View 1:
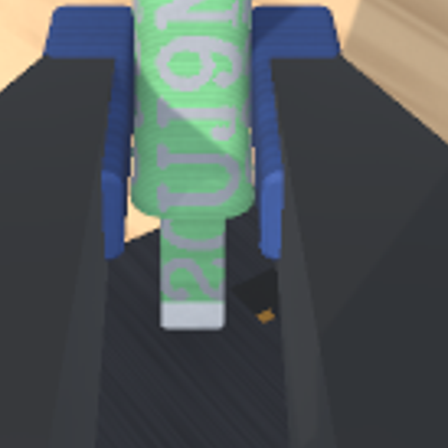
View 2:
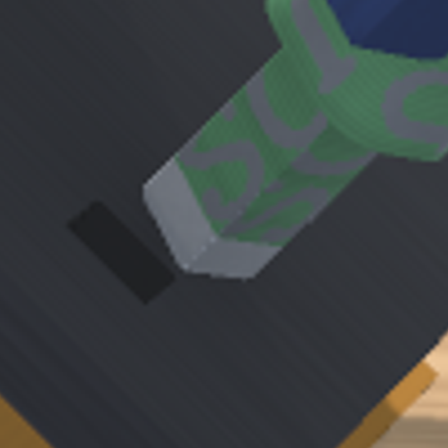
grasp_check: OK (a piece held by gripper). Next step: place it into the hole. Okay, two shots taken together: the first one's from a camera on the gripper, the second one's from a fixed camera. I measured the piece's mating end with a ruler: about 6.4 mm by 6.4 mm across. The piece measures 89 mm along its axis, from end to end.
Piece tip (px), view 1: (192, 310)
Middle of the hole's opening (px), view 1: (272, 292)
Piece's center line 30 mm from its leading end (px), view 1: (192, 58)
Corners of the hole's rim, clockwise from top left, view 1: (228, 288), (280, 263), (316, 296), (262, 323)
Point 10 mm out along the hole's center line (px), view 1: (265, 221)
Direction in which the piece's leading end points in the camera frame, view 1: [0.00, 0.92, 0.39]
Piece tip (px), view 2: (194, 236)
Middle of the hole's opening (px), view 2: (121, 251)
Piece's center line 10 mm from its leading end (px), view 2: (296, 135)
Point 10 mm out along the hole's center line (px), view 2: (228, 140)
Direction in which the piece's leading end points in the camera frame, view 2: [-0.66, 0.56, 0.49]
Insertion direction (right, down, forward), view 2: [-0.68, 0.63, 0.38]
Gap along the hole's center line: 0.6 mm
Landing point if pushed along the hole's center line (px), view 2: (188, 243)
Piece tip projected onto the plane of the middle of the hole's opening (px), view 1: (193, 315)

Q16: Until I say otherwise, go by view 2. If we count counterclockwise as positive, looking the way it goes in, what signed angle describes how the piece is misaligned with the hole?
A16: -30°

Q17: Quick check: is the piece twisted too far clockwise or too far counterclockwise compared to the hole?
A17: clockwise

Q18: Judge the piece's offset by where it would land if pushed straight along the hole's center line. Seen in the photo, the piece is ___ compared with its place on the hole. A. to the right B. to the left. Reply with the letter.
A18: A

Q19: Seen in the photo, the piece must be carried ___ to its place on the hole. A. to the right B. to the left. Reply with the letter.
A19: B

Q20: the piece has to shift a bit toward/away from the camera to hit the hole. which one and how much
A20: toward, 8.6 mm

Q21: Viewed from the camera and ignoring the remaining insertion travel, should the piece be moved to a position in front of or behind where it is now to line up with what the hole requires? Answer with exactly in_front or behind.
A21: in_front

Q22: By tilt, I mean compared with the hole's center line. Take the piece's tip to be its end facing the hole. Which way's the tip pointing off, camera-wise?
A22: Away from the camera.

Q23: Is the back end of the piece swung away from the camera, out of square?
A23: No

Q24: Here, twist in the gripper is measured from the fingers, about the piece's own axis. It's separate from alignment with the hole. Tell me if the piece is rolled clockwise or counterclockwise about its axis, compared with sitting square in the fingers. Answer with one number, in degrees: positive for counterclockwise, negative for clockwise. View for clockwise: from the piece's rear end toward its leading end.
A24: 0

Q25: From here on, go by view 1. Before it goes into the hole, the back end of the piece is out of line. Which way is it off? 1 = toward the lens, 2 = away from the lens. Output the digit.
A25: 2
